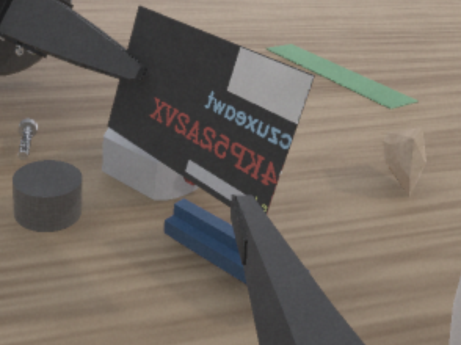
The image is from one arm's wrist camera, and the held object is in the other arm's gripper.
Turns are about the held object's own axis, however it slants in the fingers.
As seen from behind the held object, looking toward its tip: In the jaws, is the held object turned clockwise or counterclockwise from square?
clockwise
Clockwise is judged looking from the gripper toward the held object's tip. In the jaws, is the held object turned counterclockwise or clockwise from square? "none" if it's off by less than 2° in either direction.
clockwise
